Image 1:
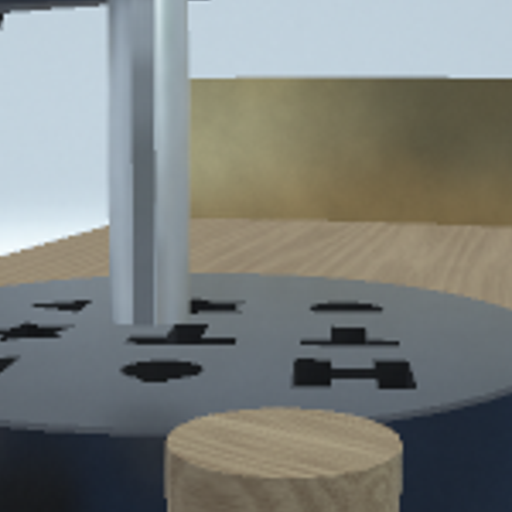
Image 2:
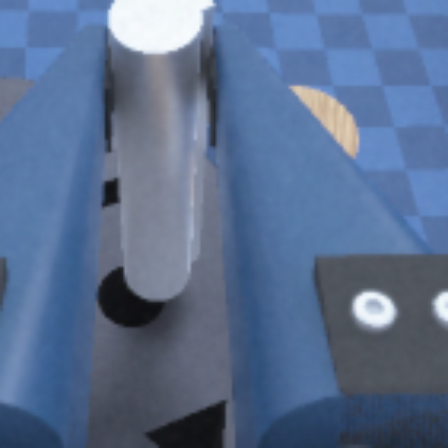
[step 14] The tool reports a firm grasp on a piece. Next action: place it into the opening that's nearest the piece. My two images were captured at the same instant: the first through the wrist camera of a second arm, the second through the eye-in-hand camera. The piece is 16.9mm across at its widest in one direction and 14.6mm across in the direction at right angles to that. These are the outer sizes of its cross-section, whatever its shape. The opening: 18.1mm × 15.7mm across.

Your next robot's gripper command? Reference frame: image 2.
Tilt the piece's back end 3.9 degrees right and 2.2 degrees away from the camera, pivoting on its tip. Twist it 4.1 degrees clockwise, as seen from its back end. Move the piece 5.1 mm left and 1.4 mm towards the camera. Then push it straight in.
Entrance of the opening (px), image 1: (161, 369)
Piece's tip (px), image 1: (149, 320)
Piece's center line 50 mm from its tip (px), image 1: (147, 43)
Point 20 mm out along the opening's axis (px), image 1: (160, 263)
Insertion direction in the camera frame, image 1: [0.02, 0.97, 0.23]
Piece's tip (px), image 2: (157, 270)
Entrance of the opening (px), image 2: (131, 295)
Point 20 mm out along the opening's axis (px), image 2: (136, 250)
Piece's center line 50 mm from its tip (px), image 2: (156, 139)
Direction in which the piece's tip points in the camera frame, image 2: [-0.02, 0.66, 0.75]
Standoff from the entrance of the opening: 10.3 mm
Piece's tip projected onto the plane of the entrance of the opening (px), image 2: (154, 292)
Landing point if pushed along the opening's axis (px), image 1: (150, 375)
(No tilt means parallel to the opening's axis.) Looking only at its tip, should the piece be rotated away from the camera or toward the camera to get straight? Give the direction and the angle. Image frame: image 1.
Away from the camera, 4.4°
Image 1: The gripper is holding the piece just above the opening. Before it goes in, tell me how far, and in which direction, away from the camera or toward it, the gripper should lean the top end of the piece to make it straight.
4.4 degrees, toward the camera
